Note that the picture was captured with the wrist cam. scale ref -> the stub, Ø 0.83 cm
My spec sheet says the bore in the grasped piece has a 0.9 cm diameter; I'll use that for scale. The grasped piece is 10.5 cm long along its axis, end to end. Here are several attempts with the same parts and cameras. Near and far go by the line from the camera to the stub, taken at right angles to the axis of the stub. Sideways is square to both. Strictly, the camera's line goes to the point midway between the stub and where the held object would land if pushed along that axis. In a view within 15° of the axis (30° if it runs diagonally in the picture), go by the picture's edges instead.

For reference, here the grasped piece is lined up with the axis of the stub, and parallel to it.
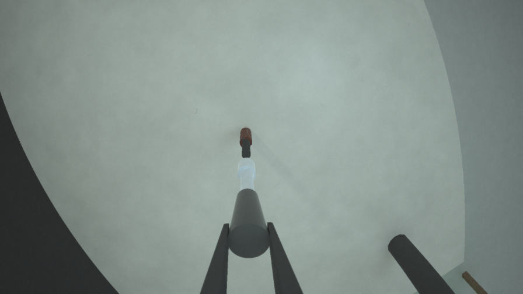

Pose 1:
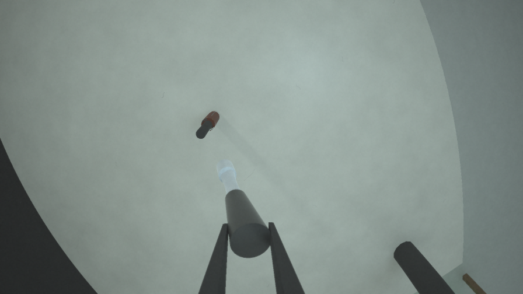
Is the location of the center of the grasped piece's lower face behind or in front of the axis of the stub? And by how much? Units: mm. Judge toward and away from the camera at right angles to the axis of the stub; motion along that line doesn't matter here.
14 mm behind
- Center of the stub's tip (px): [200, 134]
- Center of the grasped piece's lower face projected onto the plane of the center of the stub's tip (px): [225, 162]
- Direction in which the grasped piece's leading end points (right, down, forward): [-0.23, -0.26, 0.94]
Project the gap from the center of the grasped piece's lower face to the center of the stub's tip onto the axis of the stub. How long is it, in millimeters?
Hard to tell at this size: about 0 to 17 mm. A closer look would settle it.
